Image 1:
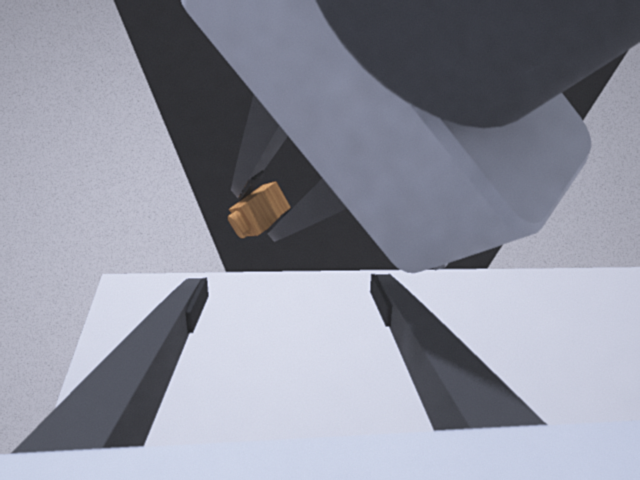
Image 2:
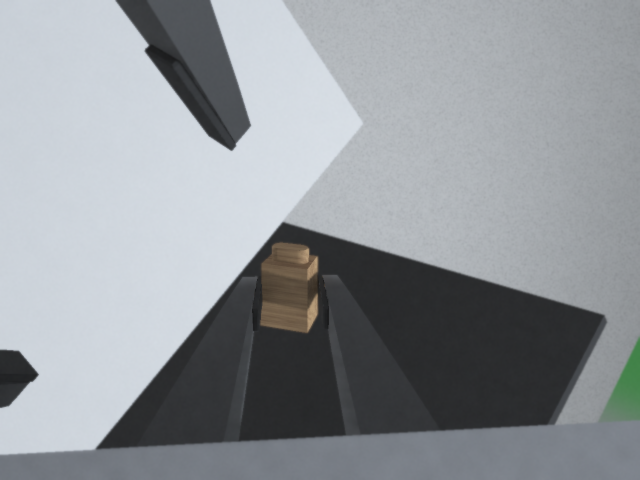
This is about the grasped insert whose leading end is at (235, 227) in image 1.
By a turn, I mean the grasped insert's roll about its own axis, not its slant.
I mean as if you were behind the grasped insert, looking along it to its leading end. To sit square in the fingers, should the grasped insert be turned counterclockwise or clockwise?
Clockwise

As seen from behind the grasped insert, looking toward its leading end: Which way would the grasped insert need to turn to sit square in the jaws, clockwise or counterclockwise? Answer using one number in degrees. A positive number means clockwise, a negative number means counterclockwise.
18.9

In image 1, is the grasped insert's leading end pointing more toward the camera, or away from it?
Toward

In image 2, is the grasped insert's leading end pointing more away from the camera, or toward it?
Toward
